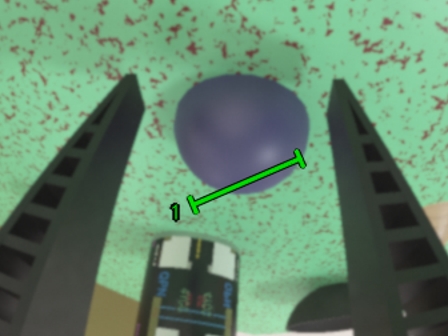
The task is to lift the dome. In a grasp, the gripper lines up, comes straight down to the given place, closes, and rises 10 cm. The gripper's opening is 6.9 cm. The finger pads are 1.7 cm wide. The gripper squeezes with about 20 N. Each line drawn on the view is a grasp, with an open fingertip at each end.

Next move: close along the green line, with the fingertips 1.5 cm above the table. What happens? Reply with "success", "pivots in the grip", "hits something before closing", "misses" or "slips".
hits something before closing
